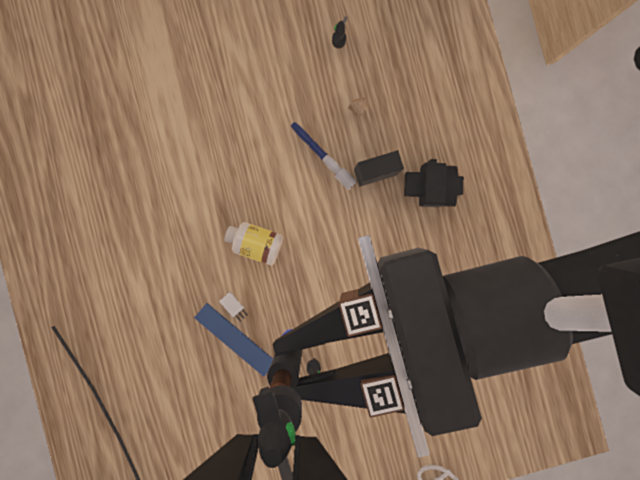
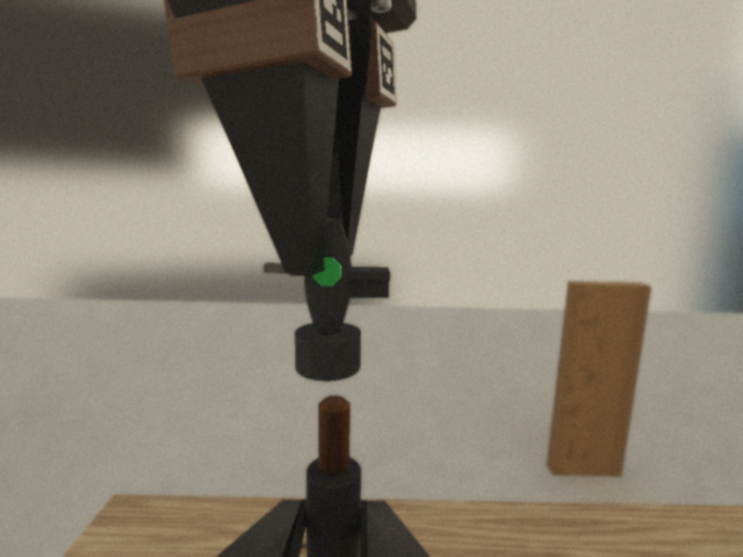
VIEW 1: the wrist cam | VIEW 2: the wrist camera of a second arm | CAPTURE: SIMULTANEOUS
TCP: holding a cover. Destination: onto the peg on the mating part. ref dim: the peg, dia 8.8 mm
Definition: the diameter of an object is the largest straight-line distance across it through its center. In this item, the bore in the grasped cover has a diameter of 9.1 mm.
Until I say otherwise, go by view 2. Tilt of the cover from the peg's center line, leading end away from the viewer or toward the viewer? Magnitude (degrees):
1° away
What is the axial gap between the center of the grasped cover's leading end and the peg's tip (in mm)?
9.9
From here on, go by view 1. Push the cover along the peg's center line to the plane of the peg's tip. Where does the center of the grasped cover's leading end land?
(283, 396)
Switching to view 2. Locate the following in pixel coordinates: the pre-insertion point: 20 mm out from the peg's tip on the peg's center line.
(335, 328)
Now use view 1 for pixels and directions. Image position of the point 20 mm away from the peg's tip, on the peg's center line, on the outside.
(272, 414)
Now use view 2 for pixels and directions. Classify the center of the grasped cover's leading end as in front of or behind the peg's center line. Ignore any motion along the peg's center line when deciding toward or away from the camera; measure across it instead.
in front
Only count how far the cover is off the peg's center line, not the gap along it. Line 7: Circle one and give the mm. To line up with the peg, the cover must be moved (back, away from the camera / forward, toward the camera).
Back, away from the camera, 1.7 mm
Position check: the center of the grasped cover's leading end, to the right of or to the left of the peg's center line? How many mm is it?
1.7 mm left
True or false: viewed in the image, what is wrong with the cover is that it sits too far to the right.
False
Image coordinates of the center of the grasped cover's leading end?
(328, 367)
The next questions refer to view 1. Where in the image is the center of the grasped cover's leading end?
(281, 406)
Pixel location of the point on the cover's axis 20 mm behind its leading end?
(277, 429)
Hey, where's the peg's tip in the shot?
(278, 393)
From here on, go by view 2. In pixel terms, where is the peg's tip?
(334, 400)
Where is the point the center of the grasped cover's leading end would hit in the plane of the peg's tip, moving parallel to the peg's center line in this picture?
(327, 403)
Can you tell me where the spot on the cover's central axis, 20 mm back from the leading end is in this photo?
(328, 293)
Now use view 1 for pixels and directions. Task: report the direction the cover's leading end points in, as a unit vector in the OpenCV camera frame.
[-0.03, 0.02, 1.00]
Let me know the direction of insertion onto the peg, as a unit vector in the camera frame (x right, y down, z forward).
[-0.01, 0.01, 1.00]
